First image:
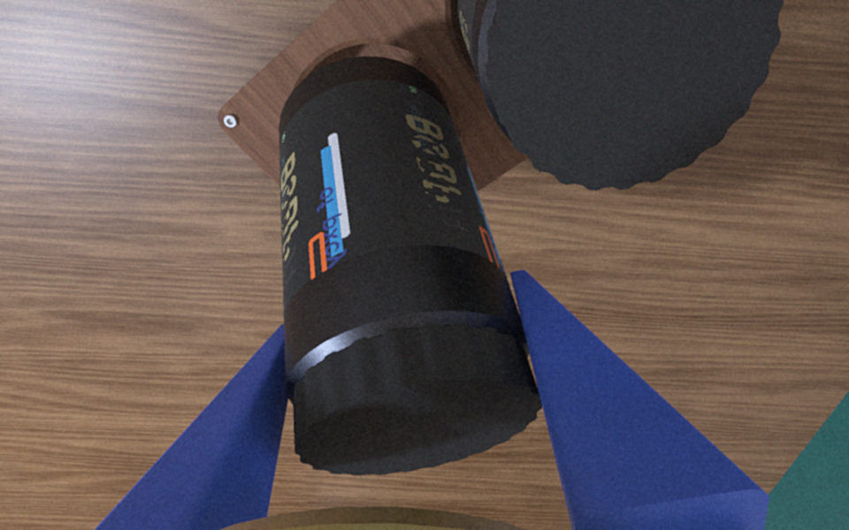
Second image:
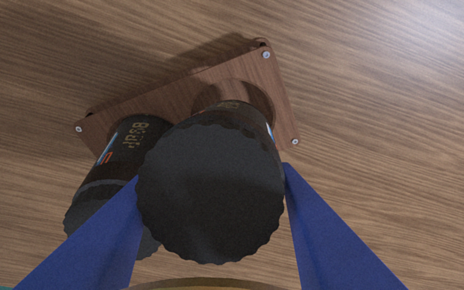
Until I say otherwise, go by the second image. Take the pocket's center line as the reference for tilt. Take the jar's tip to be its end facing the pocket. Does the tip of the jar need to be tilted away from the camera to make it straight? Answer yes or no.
no
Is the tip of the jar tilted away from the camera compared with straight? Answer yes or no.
yes
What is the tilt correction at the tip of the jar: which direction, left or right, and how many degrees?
Left, 4.8°
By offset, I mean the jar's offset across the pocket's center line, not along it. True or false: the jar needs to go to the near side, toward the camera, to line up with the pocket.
True
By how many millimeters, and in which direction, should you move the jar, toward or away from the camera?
7.1 mm toward the camera
